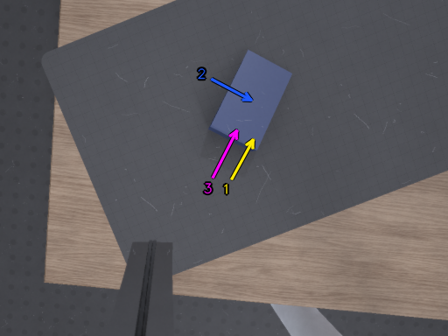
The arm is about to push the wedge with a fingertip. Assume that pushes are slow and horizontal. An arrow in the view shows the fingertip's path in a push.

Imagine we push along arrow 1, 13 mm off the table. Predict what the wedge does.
It slides, and turns counterclockwise by about 15° (seen from above).
